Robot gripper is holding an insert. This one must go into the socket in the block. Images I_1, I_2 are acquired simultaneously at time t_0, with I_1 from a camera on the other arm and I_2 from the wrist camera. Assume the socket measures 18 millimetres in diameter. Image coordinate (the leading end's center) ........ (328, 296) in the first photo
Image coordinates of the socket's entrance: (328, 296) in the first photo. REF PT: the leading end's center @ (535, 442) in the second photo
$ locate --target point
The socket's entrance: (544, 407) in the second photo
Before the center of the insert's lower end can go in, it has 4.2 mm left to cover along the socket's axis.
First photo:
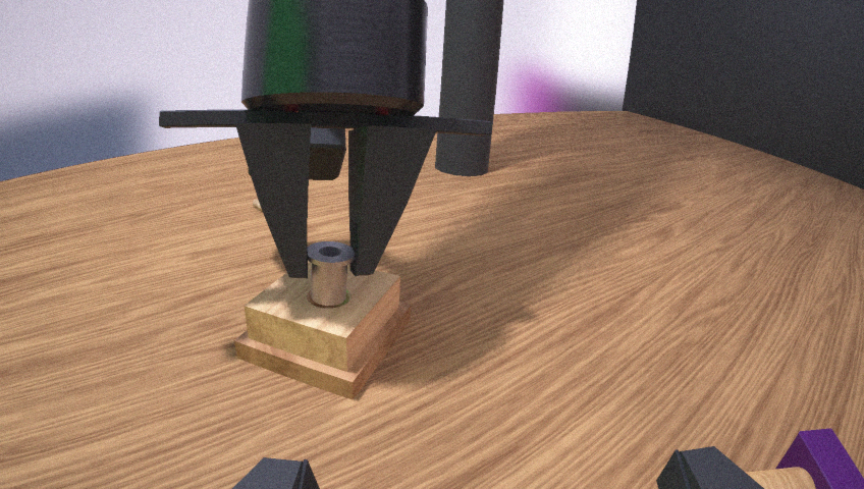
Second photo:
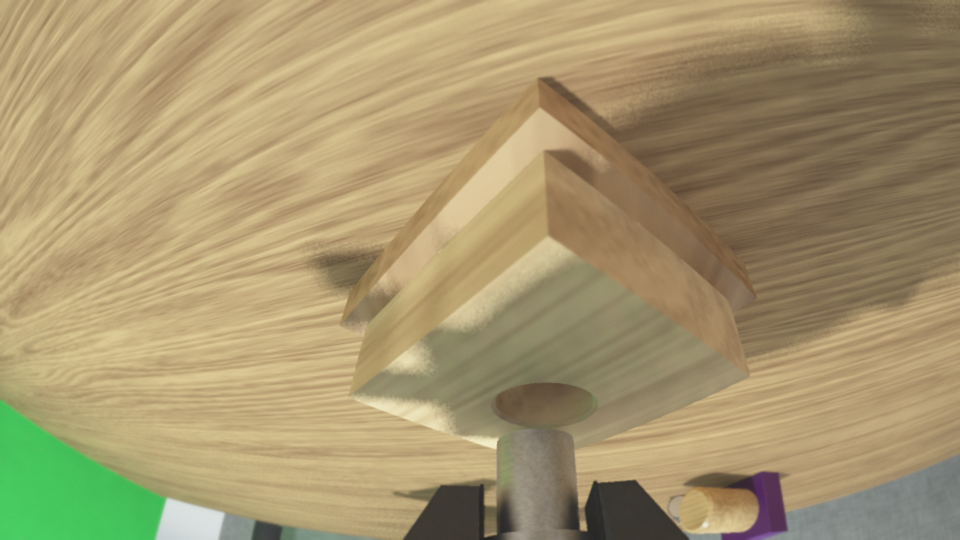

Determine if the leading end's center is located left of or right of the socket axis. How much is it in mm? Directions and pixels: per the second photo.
left, 1.7 mm

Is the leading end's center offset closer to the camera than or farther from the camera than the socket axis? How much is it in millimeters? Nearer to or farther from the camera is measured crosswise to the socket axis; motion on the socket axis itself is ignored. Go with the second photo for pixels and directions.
farther, 7.0 mm

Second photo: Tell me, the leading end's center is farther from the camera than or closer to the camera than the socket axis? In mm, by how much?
farther, 7.0 mm

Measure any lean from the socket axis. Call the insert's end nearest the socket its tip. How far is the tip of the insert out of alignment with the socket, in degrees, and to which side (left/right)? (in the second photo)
3 degrees, left

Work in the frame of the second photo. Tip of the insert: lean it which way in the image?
Right
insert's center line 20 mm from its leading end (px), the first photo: (330, 253)
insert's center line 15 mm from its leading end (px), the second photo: (538, 519)
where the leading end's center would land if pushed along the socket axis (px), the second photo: (535, 422)
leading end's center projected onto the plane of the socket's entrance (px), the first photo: (328, 305)
